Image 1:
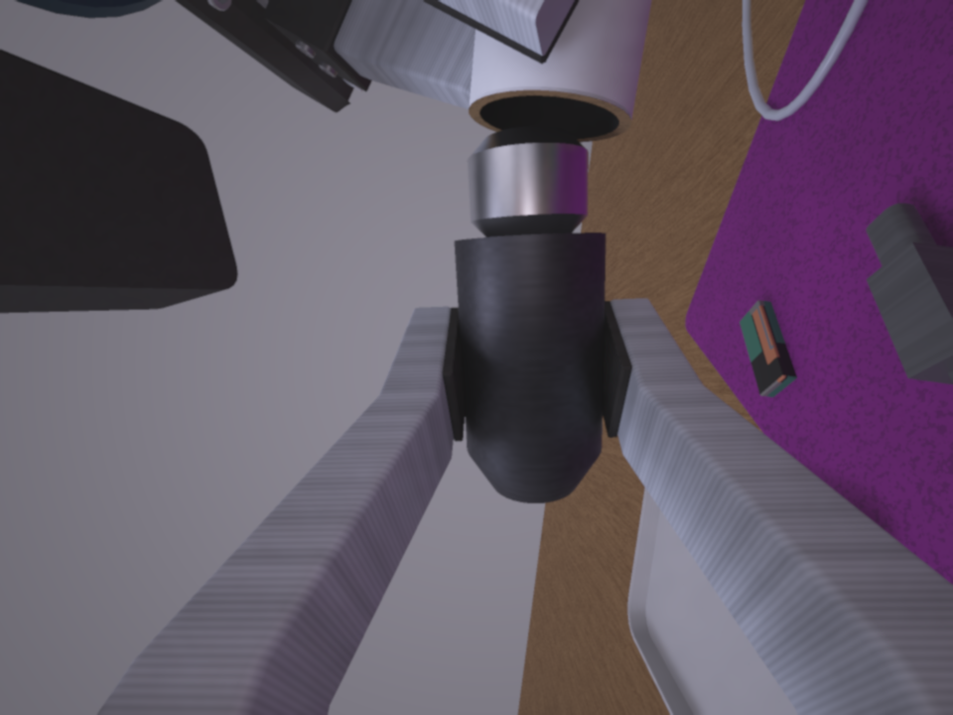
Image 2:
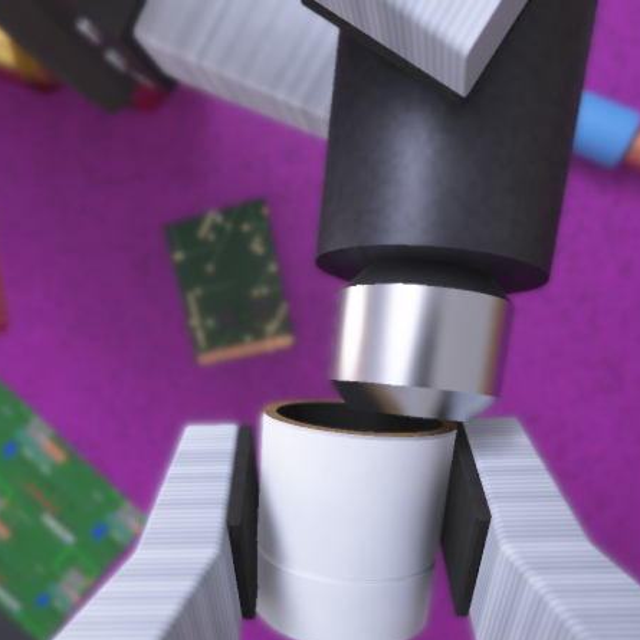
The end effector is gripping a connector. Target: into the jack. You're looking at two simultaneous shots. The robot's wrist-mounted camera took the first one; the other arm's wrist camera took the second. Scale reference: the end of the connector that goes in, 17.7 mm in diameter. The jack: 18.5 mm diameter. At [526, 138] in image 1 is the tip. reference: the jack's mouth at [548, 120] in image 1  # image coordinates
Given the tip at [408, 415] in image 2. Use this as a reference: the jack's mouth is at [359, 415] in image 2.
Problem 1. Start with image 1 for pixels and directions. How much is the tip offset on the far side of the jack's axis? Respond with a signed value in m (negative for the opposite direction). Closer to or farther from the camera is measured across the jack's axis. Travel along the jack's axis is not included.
0.005

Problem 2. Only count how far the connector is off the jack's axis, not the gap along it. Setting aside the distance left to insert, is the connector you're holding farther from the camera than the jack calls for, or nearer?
Farther

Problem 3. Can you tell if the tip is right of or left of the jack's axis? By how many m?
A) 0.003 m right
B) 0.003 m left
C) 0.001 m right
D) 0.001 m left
B

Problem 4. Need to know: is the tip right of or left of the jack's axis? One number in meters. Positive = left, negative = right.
0.003

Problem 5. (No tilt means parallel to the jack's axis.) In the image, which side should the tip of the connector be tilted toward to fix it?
Right

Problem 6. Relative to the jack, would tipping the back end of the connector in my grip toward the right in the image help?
No
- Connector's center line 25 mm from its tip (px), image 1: [530, 308]
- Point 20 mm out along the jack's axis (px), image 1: [529, 272]
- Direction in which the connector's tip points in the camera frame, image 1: [-0.05, -0.97, -0.24]
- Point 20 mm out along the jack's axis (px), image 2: [378, 217]
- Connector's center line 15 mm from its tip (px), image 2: [429, 264]
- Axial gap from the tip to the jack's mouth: 0.001 m
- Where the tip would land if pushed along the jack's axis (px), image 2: [407, 425]
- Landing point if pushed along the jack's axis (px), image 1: [527, 130]
